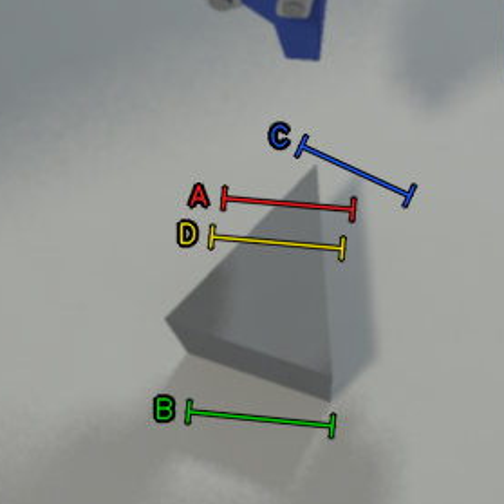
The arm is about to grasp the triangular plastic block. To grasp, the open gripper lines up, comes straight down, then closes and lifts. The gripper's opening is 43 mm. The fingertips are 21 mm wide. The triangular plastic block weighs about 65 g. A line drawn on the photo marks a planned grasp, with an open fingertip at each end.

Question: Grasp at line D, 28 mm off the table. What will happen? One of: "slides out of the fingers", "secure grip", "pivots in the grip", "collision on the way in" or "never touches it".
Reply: secure grip
